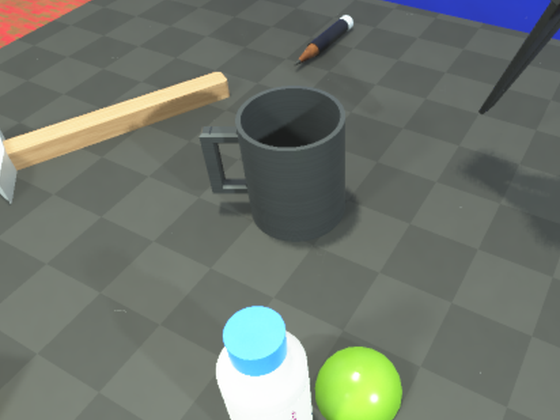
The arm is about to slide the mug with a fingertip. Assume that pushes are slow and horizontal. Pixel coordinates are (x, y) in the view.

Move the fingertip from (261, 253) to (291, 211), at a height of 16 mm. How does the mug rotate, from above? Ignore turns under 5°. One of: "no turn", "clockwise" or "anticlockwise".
anticlockwise
